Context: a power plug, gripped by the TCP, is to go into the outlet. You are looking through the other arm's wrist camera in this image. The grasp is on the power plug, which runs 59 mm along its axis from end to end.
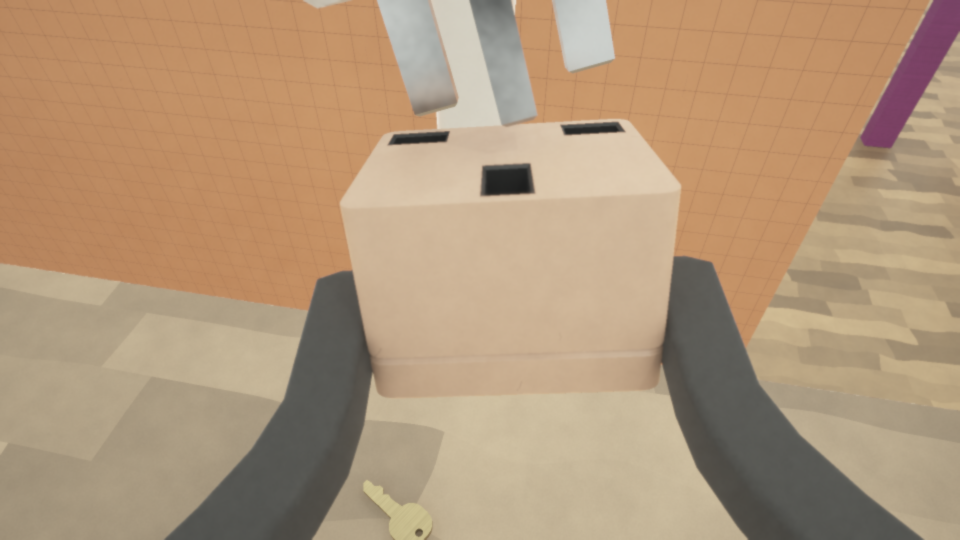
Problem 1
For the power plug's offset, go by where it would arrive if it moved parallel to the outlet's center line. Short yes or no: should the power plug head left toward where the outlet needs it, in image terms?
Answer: Yes
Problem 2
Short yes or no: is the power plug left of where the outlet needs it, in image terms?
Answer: No
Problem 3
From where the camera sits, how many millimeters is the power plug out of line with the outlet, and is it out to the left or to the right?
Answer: 1.4 mm, to the right
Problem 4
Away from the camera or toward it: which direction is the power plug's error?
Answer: Away from the camera.
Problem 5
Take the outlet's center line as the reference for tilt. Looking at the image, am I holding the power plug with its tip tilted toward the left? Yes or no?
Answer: No
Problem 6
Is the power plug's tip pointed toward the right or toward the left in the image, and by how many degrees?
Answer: Toward the right, 12°
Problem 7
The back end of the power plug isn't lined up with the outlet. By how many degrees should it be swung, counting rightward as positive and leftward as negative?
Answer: +12°
